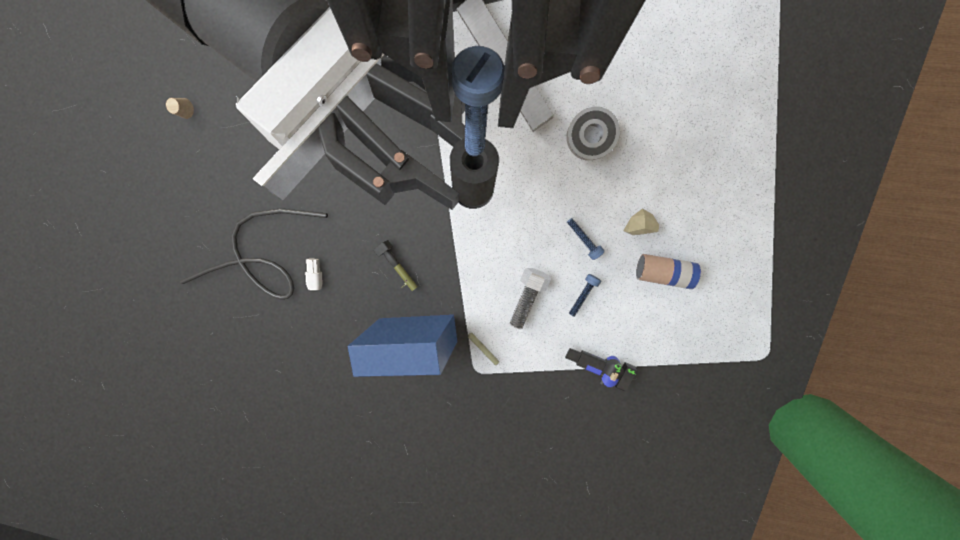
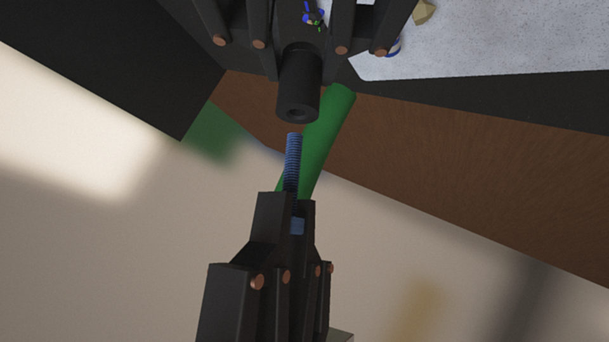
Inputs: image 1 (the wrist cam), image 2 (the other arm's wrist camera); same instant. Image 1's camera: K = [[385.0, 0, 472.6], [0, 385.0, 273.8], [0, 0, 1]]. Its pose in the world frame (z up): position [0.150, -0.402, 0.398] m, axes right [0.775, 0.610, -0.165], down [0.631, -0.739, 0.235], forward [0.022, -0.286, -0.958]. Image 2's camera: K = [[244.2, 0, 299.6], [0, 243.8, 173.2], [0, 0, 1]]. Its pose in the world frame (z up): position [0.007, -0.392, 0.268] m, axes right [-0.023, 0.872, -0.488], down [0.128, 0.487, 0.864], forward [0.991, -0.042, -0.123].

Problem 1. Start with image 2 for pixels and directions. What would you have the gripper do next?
It's lined up and straight, so slide it straight in.
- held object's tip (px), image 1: (474,147)
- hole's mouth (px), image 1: (474,159)
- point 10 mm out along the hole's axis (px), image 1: (474,148)
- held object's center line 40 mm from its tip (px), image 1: (477,81)
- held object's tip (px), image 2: (295,135)
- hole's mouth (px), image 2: (297,114)
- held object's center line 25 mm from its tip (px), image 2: (290,186)
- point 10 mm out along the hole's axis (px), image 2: (295,133)
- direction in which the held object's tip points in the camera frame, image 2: [0.08, -0.97, 0.24]
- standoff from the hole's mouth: 11.0 mm
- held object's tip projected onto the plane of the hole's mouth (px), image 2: (297,114)
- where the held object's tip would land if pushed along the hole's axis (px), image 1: (474,159)
